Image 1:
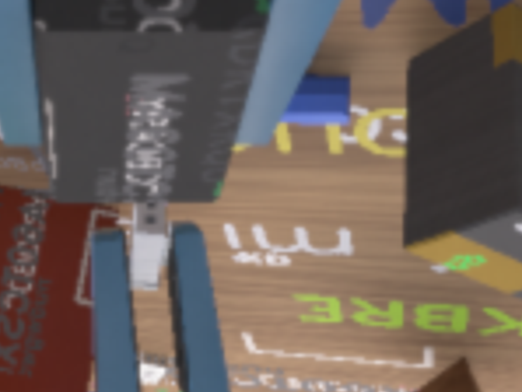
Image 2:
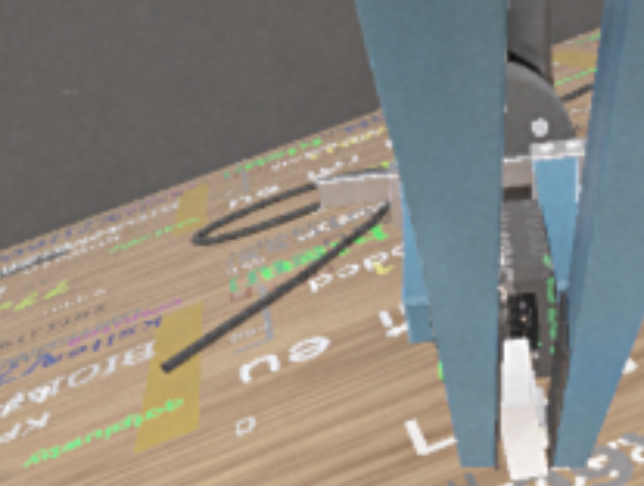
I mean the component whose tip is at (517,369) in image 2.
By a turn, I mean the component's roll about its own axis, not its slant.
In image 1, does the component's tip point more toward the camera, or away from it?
toward

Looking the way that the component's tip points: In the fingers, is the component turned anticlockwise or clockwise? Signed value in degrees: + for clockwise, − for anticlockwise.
-11

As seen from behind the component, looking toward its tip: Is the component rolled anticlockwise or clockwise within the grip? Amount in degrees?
11° anticlockwise
